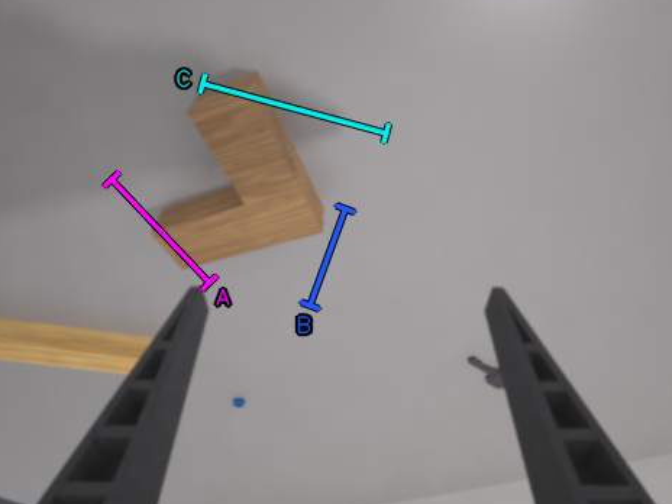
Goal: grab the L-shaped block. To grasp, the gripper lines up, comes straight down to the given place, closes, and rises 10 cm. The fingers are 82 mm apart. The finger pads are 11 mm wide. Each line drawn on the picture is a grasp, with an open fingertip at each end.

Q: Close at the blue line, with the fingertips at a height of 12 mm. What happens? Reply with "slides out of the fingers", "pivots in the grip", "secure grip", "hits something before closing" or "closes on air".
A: closes on air
